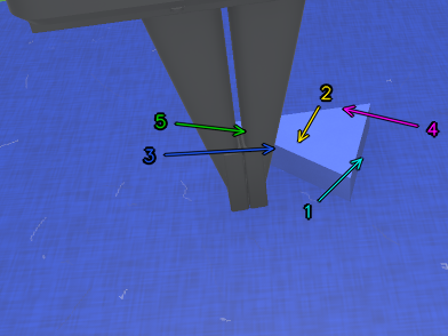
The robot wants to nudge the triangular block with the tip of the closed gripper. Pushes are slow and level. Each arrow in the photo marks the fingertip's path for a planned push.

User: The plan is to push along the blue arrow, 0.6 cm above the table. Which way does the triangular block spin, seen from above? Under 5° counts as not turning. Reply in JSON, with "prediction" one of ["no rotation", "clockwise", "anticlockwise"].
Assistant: {"prediction": "clockwise"}
